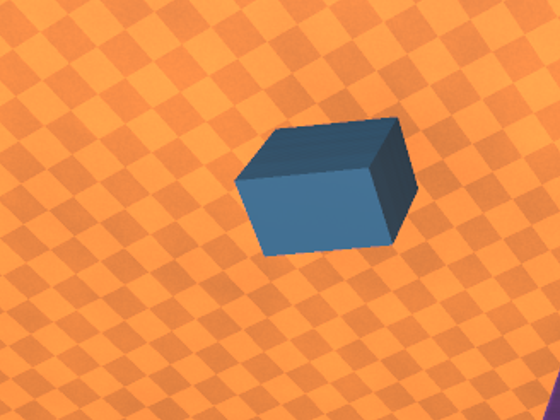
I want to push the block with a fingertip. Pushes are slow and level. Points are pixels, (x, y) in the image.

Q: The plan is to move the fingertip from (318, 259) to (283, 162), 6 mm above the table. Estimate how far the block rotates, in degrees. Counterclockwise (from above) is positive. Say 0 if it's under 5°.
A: -52
